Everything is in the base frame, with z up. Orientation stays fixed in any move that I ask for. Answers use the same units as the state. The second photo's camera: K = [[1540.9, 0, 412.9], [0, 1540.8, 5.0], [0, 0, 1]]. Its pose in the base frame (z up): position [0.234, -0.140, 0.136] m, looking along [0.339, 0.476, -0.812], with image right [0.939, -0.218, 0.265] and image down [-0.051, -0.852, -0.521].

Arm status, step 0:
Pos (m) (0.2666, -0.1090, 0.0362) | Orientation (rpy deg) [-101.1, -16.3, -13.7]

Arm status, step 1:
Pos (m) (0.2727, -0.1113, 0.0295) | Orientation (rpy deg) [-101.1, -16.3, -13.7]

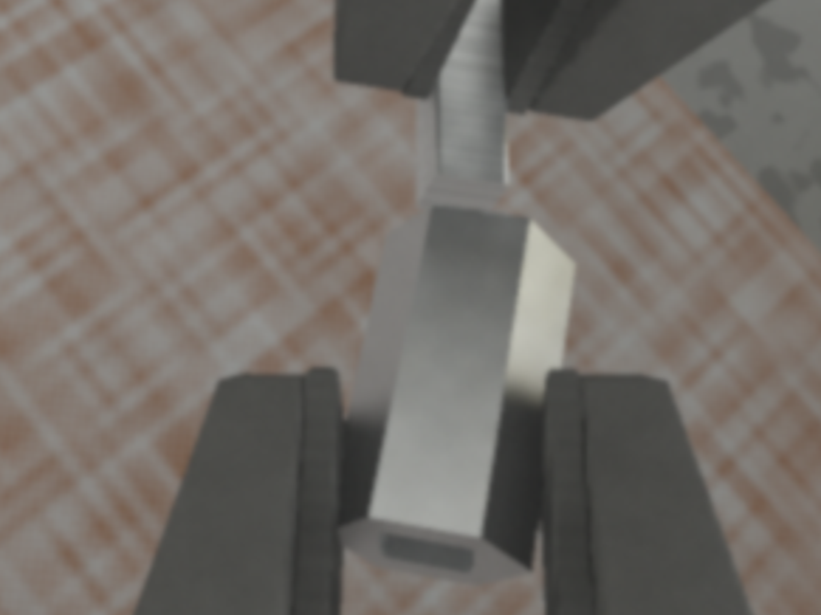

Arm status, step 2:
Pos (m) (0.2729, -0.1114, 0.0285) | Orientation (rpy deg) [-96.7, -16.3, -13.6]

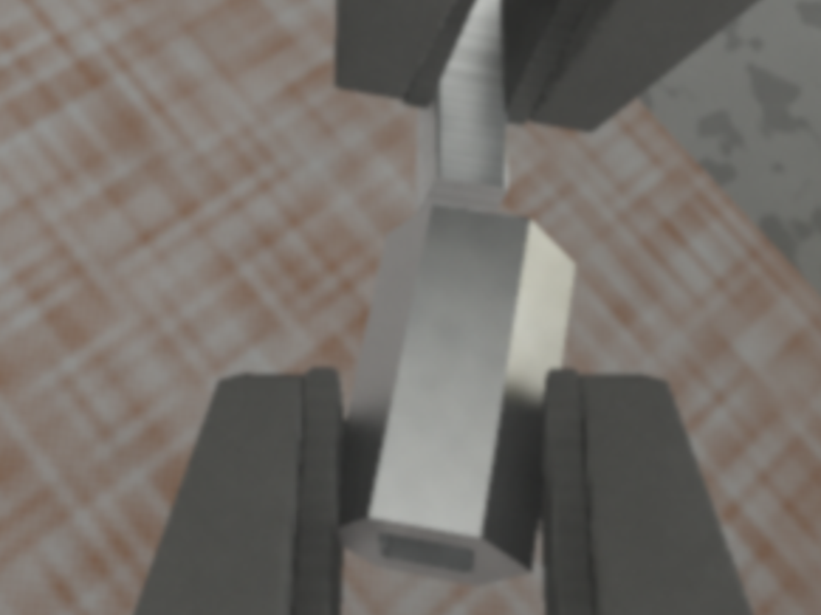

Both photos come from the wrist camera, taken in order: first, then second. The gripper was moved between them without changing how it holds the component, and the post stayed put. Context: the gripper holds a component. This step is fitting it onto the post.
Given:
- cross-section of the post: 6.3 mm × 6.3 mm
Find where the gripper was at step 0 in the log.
(0.2666, -0.1090, 0.0362)
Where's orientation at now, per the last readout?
[-96.7, -16.3, -13.6]
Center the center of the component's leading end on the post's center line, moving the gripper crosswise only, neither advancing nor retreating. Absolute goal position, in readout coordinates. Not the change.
(0.2726, -0.1118, 0.0243)
